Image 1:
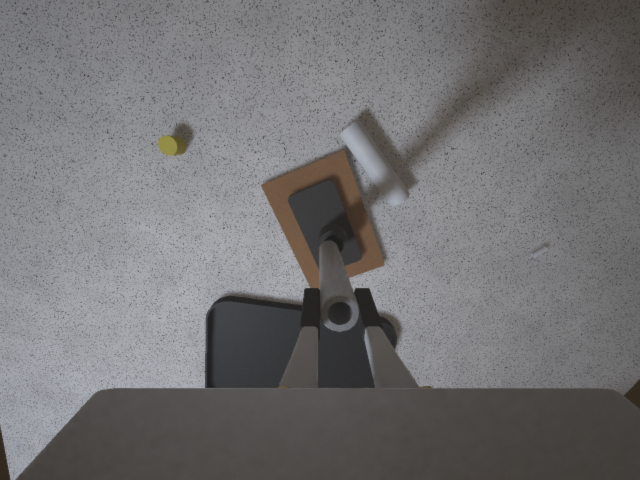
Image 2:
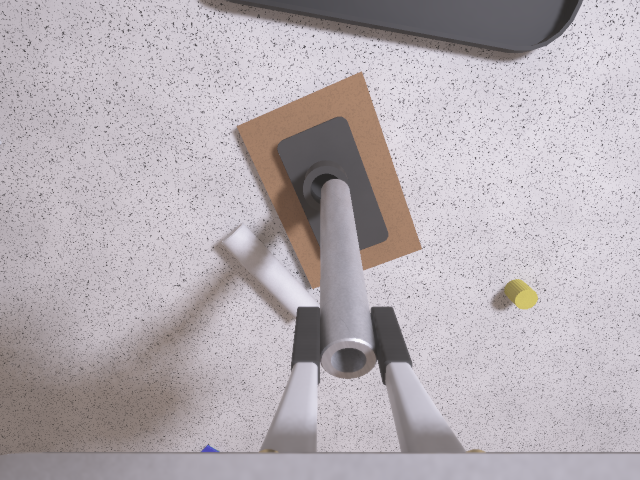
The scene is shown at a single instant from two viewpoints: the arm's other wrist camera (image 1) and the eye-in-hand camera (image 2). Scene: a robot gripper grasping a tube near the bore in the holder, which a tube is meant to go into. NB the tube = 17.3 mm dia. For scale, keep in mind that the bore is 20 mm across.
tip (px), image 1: (328, 249)
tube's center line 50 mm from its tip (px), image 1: (331, 264)

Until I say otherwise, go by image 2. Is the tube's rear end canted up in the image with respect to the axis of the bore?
no
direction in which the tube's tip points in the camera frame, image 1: [0.00, -0.18, 0.98]
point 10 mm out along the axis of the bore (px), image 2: (326, 193)
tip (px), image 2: (335, 192)

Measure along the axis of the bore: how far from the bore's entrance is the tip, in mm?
Can't tell exactly at this size: roughly 2 to 26 mm. A closer look would settle it.
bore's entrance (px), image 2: (326, 189)

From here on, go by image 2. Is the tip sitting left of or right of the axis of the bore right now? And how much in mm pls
right, 5 mm

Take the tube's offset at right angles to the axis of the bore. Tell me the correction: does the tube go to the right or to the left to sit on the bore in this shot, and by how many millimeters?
To the left, 5 millimeters
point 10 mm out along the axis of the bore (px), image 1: (334, 249)
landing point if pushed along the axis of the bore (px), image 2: (334, 188)
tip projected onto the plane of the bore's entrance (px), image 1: (328, 245)
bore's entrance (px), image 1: (333, 245)
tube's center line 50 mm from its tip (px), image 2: (338, 233)
